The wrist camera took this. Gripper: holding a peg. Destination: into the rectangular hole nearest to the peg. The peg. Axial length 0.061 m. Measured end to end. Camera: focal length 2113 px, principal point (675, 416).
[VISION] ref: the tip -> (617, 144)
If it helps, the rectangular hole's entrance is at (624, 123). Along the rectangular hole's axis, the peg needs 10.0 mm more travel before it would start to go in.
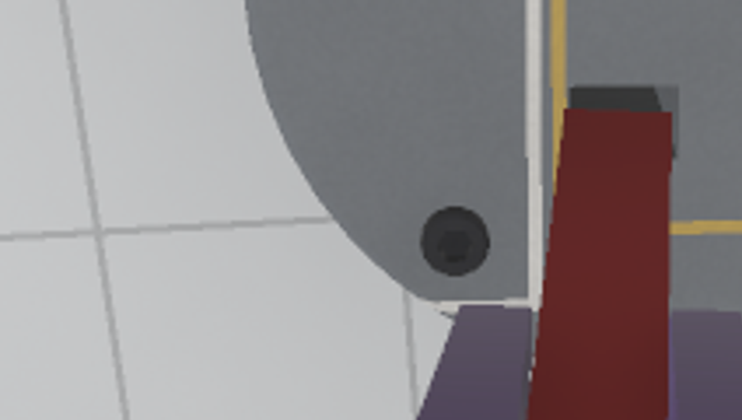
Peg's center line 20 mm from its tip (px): (610, 242)
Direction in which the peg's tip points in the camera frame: [0.00, -0.52, 0.85]
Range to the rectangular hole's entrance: 20.7 cm
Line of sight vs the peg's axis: 24°
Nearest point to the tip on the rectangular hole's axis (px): (634, 159)
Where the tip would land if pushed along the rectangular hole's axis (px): (607, 108)

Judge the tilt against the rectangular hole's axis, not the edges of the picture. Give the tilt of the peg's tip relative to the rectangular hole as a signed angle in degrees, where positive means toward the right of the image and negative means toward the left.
+8°

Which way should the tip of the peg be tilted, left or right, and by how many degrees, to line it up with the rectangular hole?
Left, 8 degrees

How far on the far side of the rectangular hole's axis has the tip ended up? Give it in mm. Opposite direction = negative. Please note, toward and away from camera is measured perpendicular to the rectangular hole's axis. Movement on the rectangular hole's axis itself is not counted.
-1.9

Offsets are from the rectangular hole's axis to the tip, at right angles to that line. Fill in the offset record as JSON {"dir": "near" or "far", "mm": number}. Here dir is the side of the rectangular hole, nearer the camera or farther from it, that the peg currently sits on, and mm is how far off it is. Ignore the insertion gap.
{"dir": "near", "mm": 1.9}

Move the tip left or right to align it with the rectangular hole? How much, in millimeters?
Right, 1.2 mm

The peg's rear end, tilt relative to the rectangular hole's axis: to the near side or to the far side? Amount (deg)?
Far side, 2°
